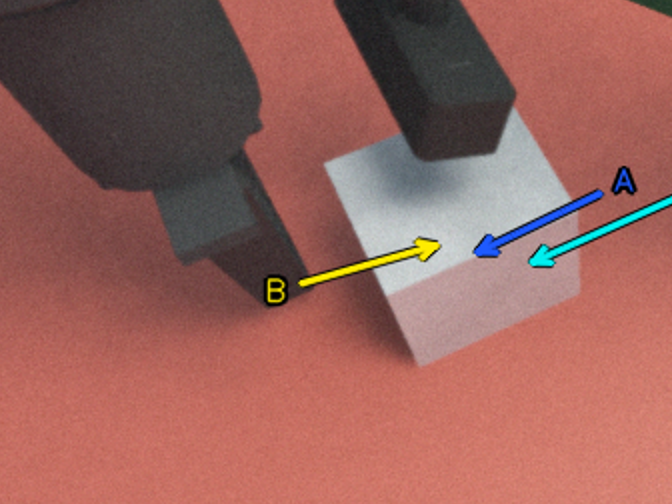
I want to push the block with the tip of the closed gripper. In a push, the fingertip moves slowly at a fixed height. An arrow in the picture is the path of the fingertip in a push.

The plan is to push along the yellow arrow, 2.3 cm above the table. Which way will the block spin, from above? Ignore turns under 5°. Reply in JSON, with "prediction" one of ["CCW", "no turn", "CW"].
{"prediction": "no turn"}
